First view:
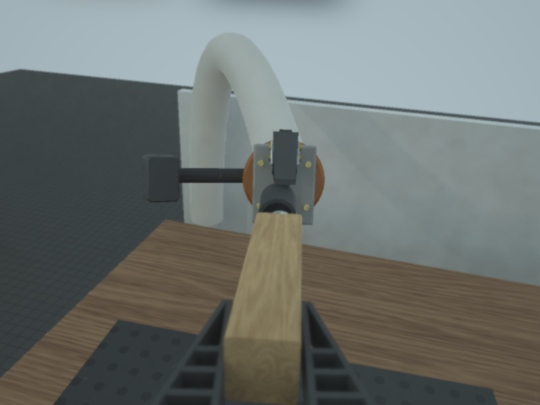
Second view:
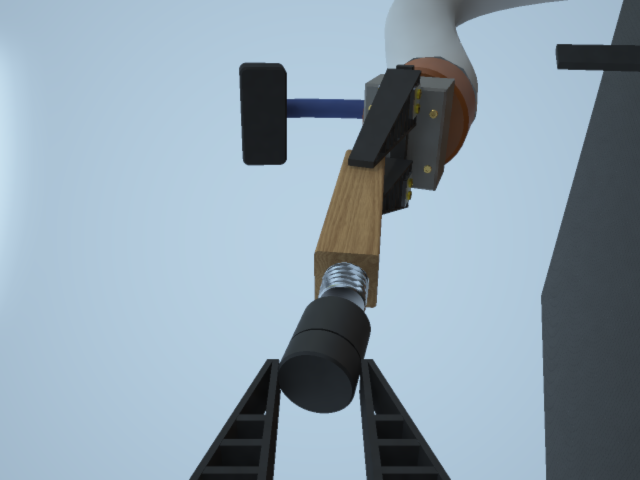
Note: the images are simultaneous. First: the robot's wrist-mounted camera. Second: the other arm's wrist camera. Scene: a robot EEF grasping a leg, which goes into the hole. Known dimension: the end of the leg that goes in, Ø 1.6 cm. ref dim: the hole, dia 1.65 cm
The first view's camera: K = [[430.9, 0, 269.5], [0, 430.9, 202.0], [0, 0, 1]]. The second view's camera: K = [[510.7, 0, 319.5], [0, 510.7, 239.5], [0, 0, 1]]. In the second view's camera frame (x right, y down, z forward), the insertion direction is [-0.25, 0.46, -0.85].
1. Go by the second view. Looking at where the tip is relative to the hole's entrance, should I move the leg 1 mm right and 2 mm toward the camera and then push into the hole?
Not yet. Tilt the leg's back end 6° right, pivoting on its tip. Then make that move, and guide it straight in.
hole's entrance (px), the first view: (277, 216)
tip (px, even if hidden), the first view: (279, 224)
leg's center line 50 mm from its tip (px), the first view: (274, 266)
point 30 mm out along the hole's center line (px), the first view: (275, 242)
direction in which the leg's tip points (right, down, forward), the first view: [0.06, -0.29, 0.96]
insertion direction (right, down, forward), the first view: [0.03, -0.39, 0.92]
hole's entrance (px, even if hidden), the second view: (336, 325)
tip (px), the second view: (341, 305)
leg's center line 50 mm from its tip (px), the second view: (354, 229)
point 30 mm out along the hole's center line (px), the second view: (355, 273)
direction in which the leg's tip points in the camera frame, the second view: [-0.14, 0.50, -0.85]
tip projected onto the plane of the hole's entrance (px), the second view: (332, 329)
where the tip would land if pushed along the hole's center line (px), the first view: (280, 214)
